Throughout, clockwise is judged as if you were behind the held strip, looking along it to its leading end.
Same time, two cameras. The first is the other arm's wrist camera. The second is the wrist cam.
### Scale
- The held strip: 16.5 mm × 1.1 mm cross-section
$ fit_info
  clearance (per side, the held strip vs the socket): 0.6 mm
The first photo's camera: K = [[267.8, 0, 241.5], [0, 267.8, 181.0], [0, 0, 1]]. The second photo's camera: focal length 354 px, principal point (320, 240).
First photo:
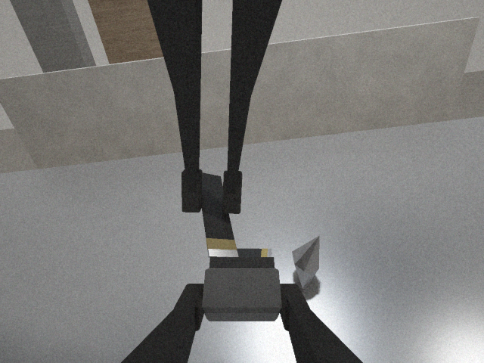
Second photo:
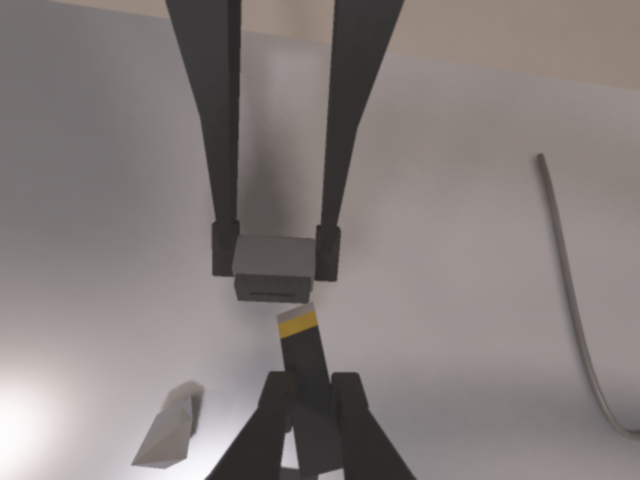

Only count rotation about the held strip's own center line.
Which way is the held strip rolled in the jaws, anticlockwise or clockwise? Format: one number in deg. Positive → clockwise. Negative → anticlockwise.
-26
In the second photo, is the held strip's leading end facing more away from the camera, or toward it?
Away
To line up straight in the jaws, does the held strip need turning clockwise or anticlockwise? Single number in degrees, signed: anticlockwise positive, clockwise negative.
-26
